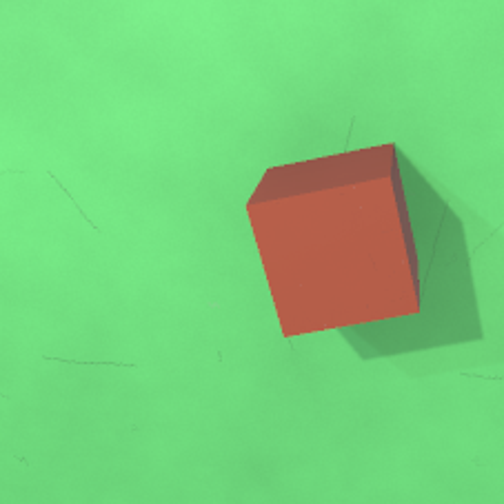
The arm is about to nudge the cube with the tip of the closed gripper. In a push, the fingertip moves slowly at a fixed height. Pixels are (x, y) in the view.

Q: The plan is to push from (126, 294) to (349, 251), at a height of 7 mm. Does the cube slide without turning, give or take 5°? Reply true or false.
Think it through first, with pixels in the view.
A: In the view, it goes mostly right.
The center of mass is at (340, 237). Projected to the push's height, it's at (343, 224).
The push's line passes below the center of mass.
Pushing right, below the center of mass, turns it counterclockwise.
Answer: false
